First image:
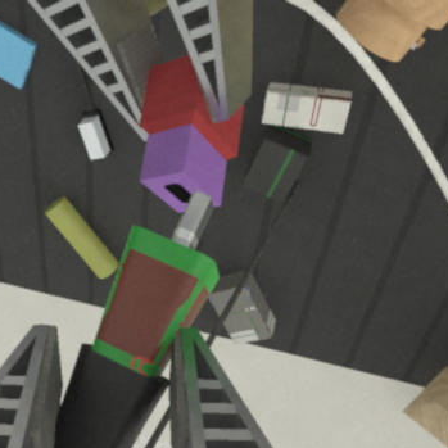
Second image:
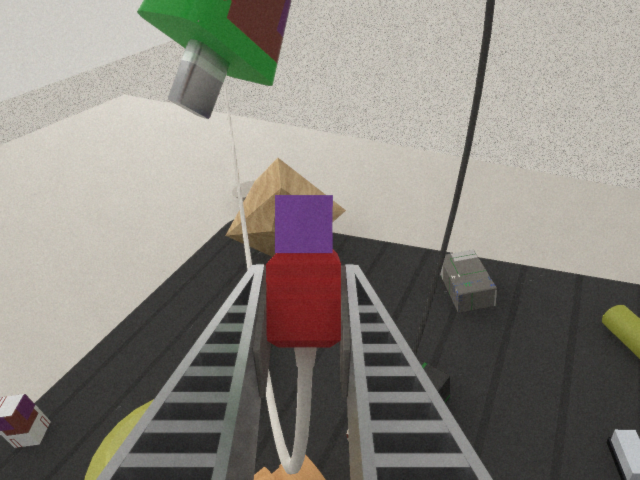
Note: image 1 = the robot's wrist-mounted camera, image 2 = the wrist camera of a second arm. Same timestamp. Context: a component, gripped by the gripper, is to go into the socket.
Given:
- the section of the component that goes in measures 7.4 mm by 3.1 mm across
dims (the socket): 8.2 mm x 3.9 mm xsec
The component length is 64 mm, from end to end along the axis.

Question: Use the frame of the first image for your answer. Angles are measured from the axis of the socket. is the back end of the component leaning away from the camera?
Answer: yes
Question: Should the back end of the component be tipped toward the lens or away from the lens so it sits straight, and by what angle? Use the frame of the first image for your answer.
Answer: Toward the lens, 13.9°
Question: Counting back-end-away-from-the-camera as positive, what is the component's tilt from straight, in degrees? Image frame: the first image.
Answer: 13.9 degrees
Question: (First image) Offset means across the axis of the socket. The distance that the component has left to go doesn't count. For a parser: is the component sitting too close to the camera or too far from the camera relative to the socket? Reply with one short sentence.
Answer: It is too close to the camera.
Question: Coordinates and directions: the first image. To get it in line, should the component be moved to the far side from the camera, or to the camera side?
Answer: To the far side from the camera, 24.4 mm.
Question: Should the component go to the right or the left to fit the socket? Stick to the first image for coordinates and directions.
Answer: It should go to the left.
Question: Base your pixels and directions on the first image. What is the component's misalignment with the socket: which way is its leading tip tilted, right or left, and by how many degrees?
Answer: Right, 16.3 degrees
